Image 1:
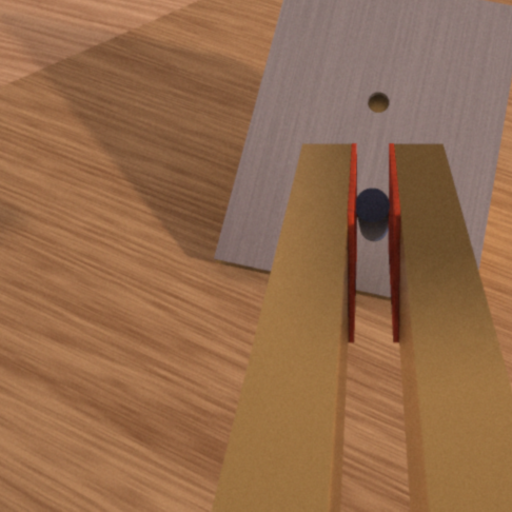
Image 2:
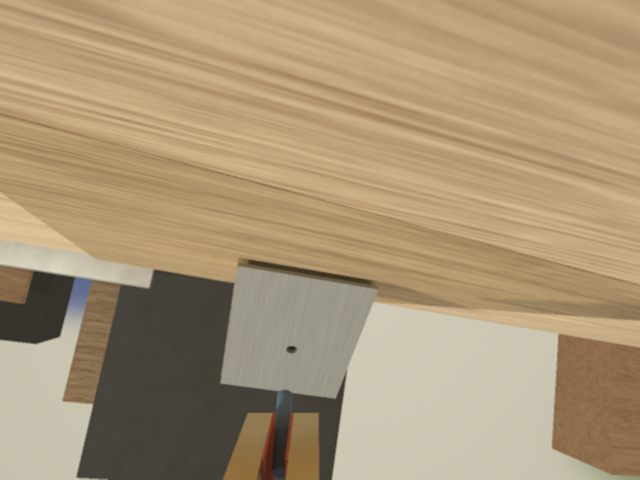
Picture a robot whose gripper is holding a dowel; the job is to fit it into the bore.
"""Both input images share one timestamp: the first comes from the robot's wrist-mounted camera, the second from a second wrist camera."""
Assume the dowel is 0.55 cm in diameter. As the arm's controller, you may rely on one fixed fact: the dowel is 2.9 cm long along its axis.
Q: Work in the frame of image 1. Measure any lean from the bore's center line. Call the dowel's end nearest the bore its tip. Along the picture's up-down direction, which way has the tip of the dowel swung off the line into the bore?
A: Upward
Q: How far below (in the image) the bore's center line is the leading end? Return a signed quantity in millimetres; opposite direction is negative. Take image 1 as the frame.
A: +44.5
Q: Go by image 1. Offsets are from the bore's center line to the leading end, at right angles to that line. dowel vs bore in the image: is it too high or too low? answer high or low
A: low
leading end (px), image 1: (374, 227)
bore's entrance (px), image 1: (378, 102)
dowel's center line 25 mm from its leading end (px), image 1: (372, 208)
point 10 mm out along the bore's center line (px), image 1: (378, 90)
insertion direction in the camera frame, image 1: [0.00, 0.30, 0.95]
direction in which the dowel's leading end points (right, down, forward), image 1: [0.02, 0.26, 0.96]
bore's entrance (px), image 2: (291, 349)
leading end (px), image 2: (284, 394)
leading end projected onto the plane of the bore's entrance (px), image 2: (292, 287)
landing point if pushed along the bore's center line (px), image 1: (373, 263)
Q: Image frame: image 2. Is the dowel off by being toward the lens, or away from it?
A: Toward the lens, 44.5 mm.
